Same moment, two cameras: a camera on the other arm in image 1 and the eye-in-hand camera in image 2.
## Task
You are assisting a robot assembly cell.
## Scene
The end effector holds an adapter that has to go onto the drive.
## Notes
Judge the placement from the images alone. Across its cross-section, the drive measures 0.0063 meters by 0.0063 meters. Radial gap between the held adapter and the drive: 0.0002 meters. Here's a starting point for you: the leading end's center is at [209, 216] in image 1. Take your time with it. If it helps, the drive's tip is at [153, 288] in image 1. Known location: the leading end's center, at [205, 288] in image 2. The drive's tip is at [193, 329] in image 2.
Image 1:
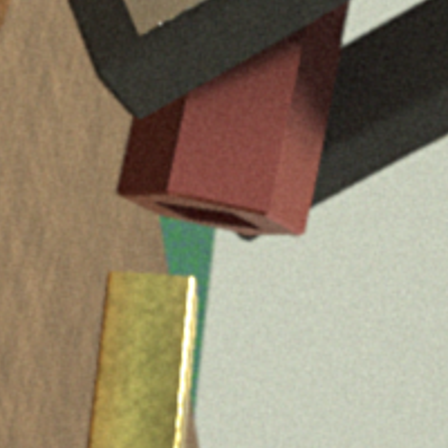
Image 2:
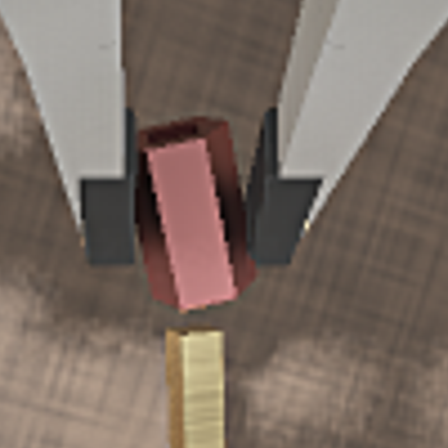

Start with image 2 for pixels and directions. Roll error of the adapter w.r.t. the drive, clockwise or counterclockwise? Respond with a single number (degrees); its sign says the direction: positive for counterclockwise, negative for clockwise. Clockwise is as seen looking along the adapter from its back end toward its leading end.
-21.9
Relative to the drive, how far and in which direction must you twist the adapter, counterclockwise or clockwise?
Twist it 21.9° counterclockwise.
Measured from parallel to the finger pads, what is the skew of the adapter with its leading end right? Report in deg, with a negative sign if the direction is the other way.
+12.5
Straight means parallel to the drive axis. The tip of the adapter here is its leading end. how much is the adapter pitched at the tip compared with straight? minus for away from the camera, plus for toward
-12.9°
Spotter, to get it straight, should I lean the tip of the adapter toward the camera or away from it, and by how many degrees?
Toward the camera, 12.9°
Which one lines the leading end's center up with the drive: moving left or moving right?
Left
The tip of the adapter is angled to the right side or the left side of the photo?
It is angled to the right side.
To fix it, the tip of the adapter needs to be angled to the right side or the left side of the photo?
It needs to be angled to the left side.
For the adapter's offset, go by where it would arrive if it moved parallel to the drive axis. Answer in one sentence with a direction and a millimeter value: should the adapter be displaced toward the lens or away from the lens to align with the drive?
It should be displaced 3.2 mm away from the lens.
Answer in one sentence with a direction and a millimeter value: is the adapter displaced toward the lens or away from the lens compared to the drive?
It is displaced 3.2 mm toward the lens.
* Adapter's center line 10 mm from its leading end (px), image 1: [235, 89]
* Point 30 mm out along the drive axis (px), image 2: [186, 112]
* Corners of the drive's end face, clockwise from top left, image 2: [163, 328], [204, 323], [223, 330], [181, 335]
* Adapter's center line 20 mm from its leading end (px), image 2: [175, 148]
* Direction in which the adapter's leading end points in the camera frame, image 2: [0.22, 0.89, 0.40]
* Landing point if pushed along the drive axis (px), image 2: [206, 333]
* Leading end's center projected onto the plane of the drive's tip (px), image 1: [202, 294]
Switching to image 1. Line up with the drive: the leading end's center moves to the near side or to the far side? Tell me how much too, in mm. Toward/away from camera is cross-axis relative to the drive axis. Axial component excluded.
Near side, 0.1 mm
